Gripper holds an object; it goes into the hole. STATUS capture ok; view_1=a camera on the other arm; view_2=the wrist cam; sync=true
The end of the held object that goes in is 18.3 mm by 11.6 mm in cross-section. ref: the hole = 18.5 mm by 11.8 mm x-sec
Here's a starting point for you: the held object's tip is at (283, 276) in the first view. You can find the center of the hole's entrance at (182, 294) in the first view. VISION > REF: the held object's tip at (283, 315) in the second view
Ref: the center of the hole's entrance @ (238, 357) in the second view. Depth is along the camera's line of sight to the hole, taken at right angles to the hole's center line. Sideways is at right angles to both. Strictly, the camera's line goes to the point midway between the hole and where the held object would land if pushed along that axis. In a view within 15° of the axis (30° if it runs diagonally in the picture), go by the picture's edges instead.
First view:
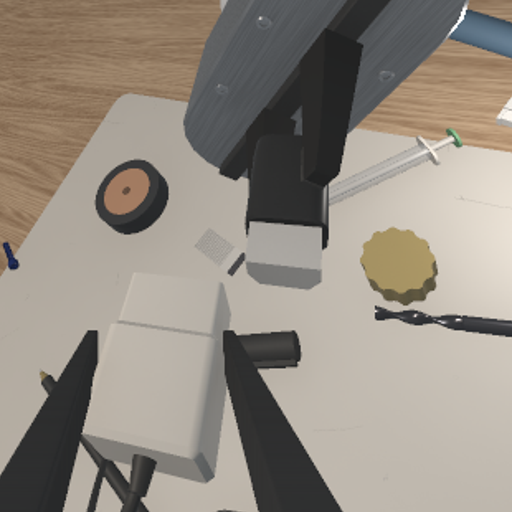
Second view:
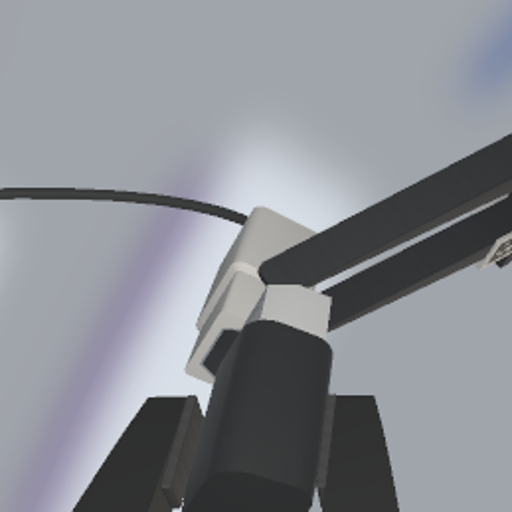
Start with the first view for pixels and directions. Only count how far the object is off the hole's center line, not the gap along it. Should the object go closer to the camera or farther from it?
Farther
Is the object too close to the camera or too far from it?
Too close
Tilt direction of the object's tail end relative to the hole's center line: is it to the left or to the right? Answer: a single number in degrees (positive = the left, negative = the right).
1
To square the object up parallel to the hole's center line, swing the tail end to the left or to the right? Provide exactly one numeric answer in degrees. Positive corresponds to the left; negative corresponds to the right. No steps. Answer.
-1
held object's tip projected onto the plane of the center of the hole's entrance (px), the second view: (291, 289)
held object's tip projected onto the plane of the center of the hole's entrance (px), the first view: (281, 304)
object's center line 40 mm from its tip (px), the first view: (291, 156)
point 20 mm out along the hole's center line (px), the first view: (197, 230)
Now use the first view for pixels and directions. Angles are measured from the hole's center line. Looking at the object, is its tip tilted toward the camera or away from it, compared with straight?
away
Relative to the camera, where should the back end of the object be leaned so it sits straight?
Away from the camera
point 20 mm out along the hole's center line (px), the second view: (213, 432)
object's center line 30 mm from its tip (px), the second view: (257, 447)
